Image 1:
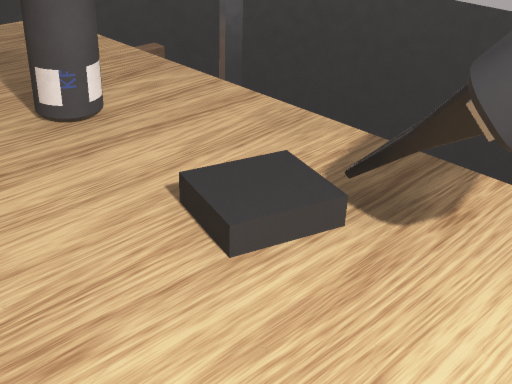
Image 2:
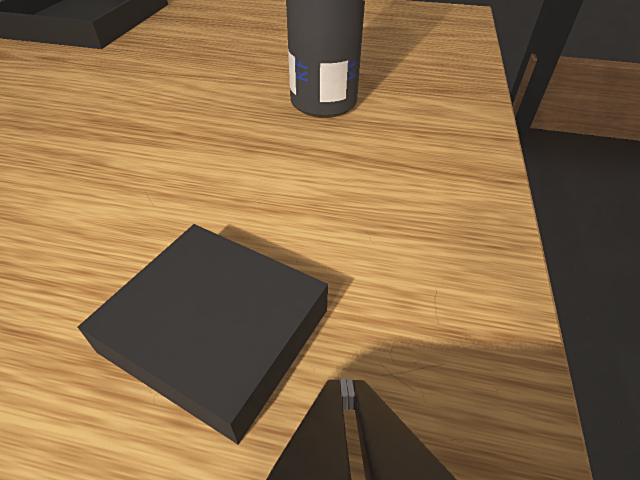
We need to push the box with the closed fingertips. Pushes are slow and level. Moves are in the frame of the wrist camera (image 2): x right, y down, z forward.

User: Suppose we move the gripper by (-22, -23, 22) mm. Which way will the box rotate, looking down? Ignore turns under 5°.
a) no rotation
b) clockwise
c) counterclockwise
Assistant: c

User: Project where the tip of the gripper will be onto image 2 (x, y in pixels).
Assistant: (290, 314)

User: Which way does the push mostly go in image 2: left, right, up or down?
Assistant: up

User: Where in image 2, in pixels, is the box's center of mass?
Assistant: (212, 318)
